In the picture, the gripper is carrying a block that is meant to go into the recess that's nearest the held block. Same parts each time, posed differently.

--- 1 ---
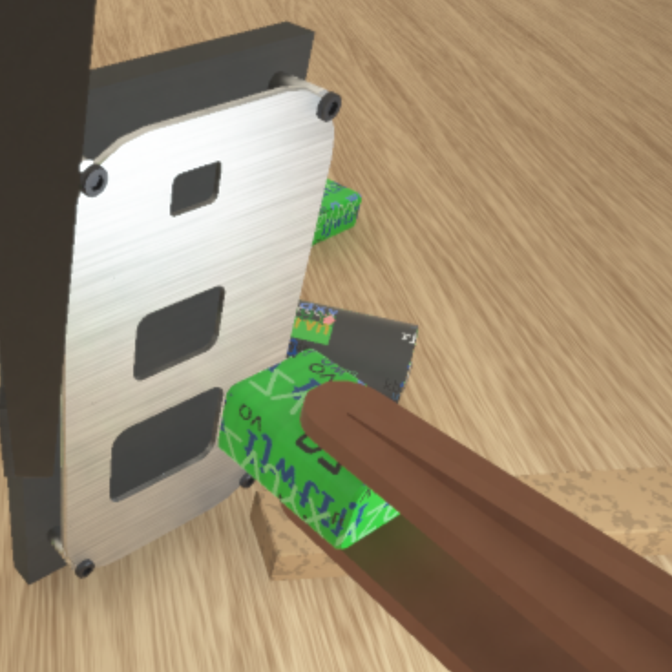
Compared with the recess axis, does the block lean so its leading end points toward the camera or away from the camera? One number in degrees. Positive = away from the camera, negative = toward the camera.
0
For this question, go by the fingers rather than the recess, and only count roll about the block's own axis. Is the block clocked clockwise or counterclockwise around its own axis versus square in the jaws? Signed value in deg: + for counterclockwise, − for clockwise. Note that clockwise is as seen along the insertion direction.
0
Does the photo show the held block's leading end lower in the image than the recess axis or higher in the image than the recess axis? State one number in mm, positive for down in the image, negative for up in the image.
0
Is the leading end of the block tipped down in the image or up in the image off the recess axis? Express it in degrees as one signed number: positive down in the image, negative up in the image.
0
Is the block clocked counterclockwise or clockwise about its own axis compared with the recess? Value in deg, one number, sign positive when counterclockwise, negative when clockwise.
0
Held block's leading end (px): (264, 397)
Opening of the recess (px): (179, 333)

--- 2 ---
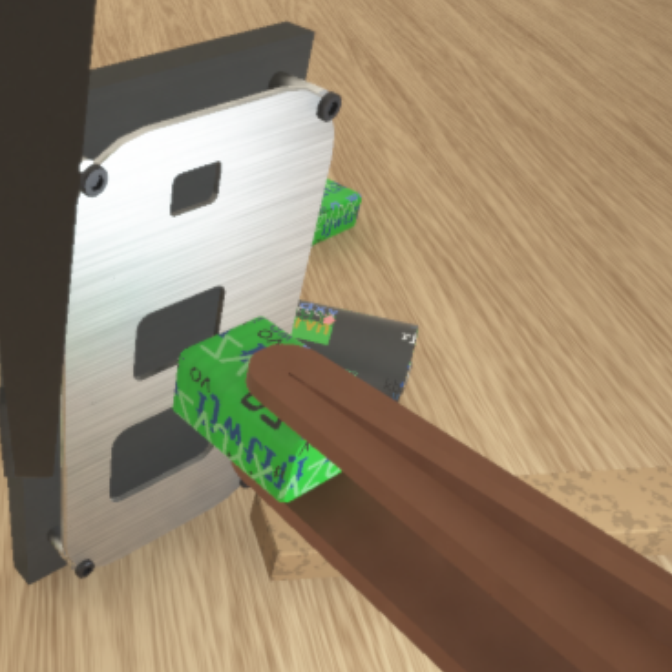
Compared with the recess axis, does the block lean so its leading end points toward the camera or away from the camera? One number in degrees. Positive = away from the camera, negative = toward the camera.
0
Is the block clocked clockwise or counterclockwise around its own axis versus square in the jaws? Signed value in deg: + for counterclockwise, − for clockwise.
0
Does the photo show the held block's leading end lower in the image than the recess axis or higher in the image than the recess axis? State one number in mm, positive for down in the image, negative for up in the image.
0
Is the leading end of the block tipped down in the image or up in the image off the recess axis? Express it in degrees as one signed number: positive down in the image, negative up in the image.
0
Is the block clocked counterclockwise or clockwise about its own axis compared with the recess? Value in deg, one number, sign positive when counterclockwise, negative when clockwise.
0
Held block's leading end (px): (217, 362)
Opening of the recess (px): (179, 333)

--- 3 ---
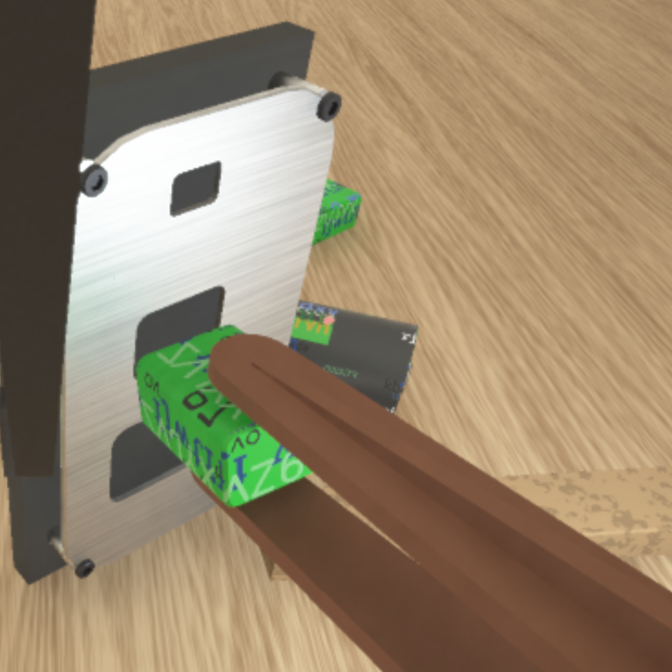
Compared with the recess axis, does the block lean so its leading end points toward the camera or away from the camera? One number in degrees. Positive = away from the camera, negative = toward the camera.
14
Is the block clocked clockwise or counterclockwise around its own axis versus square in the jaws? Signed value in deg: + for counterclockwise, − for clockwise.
7
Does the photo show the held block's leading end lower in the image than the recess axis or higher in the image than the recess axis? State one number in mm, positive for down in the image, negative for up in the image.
5
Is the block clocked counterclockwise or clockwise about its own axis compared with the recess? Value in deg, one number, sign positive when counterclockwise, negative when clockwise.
4
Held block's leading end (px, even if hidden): (187, 373)
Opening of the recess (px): (179, 333)

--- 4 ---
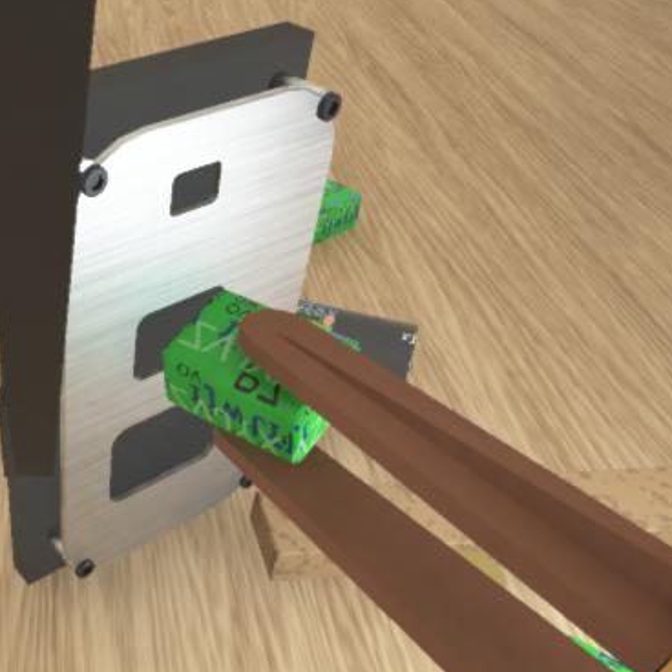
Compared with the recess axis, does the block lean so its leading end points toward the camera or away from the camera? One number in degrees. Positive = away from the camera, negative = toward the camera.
-8
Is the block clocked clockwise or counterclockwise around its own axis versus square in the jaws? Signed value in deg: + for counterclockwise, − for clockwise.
18
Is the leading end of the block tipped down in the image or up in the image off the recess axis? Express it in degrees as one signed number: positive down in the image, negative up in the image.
12
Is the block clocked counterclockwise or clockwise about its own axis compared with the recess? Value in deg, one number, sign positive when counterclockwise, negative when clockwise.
13
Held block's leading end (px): (194, 344)
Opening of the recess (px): (179, 333)

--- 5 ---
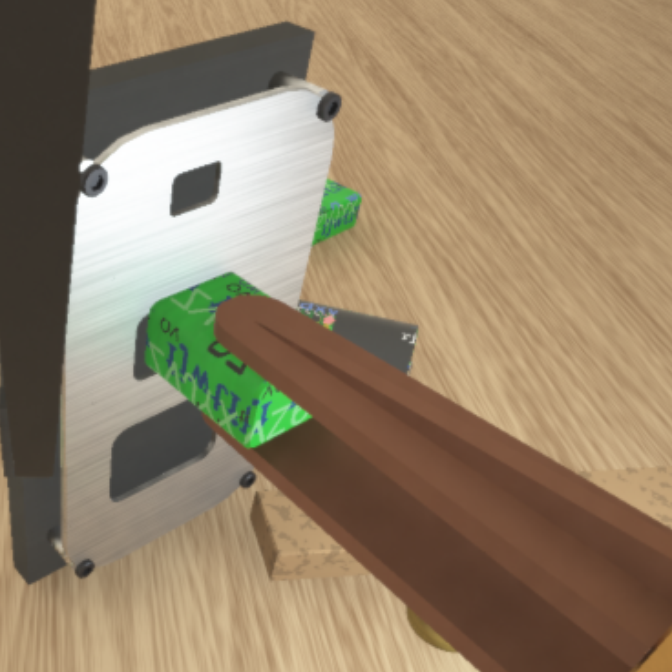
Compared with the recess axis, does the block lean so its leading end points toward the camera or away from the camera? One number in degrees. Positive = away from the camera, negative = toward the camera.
0
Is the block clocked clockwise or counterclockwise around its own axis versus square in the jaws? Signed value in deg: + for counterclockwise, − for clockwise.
0
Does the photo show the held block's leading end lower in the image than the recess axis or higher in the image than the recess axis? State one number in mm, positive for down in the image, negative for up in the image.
-4
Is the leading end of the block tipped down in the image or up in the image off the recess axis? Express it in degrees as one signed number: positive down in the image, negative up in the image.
0
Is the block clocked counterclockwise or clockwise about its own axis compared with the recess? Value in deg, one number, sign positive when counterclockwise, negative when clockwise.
0
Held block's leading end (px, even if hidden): (188, 317)
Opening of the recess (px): (179, 333)
